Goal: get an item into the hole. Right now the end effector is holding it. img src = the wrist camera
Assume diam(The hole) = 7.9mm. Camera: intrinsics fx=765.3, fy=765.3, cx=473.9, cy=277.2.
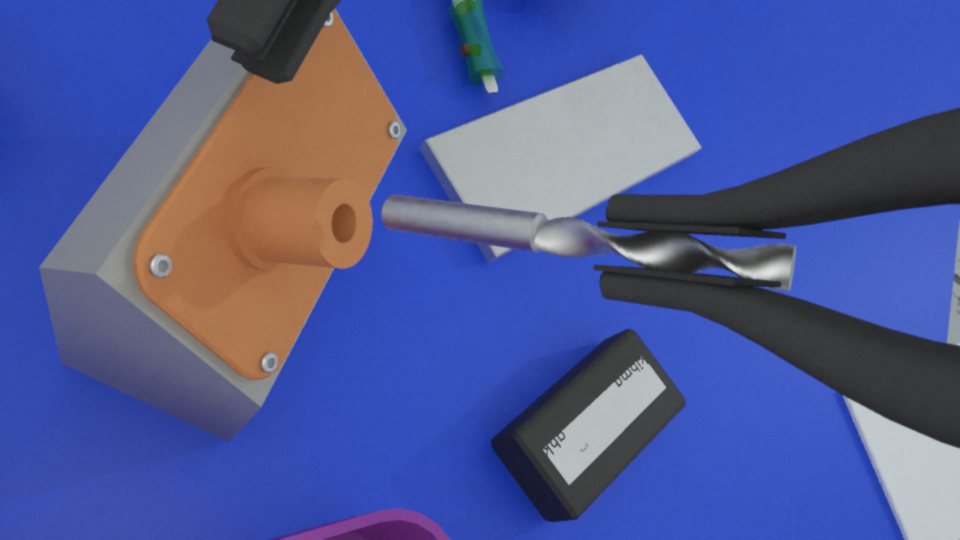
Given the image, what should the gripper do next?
Swing the item's rear end 4° toward the top of the picture, pivoting on its leading end. Move the item 2.8 mm toward the bottom of the picture and 1.2 mm further from the camera. Then push it straight in.
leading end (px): (390, 211)
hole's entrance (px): (345, 223)
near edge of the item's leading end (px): (381, 211)
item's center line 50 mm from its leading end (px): (638, 246)
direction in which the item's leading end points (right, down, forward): [-0.85, -0.16, 0.51]
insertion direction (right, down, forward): [-0.87, -0.08, 0.49]
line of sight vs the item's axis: 53°
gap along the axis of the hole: 11.9 mm
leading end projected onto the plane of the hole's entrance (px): (341, 209)
